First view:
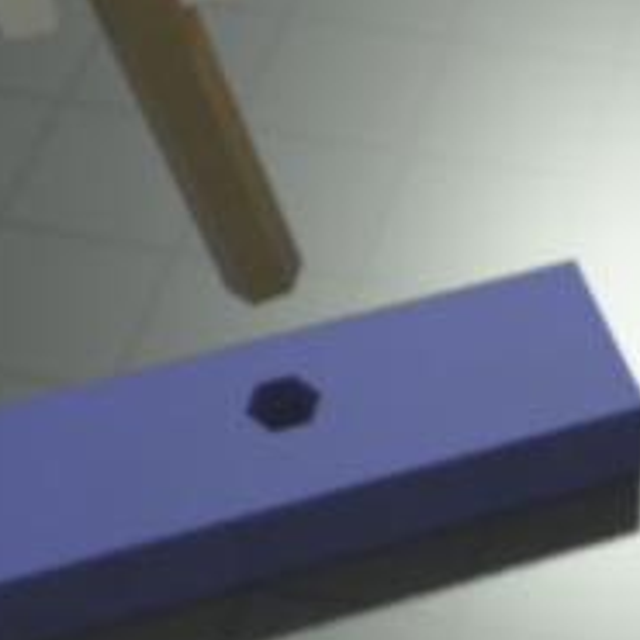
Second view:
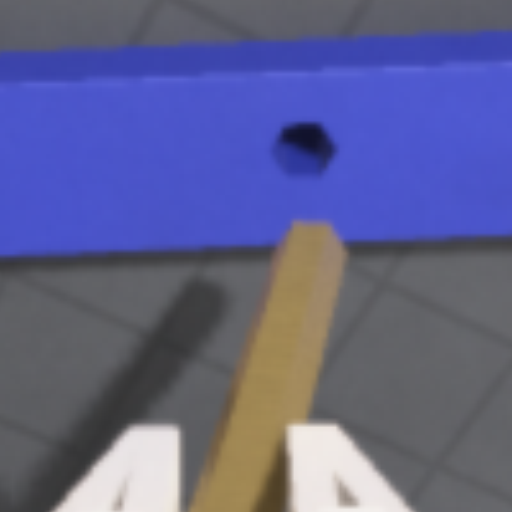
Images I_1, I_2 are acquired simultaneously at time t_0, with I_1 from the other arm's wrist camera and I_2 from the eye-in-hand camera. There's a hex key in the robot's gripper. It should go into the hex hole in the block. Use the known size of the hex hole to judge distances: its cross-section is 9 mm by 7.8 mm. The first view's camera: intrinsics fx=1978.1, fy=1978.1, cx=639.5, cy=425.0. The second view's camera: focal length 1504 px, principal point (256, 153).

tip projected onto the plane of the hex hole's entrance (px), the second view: (304, 164)
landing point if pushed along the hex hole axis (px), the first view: (288, 415)
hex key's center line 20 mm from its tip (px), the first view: (206, 144)
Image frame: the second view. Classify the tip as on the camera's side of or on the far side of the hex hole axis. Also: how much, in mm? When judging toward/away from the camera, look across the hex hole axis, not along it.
2.0 mm to the far side
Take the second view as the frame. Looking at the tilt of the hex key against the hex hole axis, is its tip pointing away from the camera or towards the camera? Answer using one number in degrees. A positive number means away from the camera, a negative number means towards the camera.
1
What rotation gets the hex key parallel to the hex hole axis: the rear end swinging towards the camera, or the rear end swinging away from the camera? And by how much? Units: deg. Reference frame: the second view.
1 deg away
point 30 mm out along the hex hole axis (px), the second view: (313, 265)
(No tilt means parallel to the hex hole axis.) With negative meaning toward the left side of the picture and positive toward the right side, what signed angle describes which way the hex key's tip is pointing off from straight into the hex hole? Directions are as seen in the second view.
+10°
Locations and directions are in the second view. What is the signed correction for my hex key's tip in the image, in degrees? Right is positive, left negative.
-10°
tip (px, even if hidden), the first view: (266, 278)
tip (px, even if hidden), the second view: (312, 247)
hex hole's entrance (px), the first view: (283, 403)
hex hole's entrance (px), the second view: (303, 150)
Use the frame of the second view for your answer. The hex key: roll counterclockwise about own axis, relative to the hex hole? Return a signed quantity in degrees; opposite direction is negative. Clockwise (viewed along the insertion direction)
-1
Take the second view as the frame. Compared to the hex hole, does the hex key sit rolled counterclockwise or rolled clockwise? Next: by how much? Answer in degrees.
1 deg clockwise
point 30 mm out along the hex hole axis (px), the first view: (252, 213)
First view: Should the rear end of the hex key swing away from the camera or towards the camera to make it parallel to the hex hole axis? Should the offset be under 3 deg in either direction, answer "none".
none
